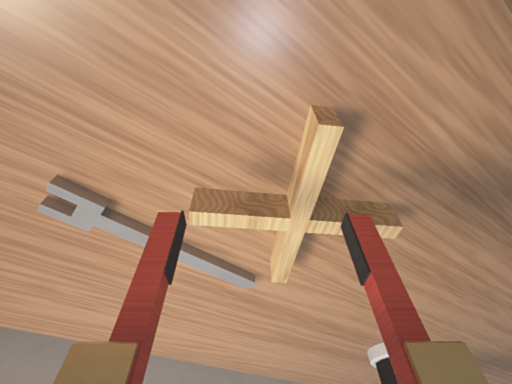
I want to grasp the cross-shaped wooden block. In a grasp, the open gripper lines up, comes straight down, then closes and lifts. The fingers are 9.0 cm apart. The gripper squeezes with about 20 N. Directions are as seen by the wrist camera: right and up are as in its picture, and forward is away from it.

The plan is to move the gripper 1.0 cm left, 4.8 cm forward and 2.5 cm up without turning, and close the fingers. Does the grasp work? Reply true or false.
false

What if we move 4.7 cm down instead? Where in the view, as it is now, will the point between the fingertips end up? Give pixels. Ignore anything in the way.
(264, 300)

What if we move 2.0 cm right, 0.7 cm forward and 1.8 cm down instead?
(298, 247)

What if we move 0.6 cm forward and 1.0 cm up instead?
(264, 200)

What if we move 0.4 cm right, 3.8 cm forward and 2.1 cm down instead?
(269, 241)

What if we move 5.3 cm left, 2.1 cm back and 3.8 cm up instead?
(158, 146)

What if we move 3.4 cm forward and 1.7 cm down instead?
(263, 238)

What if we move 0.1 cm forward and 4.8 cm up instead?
(264, 135)

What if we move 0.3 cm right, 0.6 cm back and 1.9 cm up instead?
(270, 185)
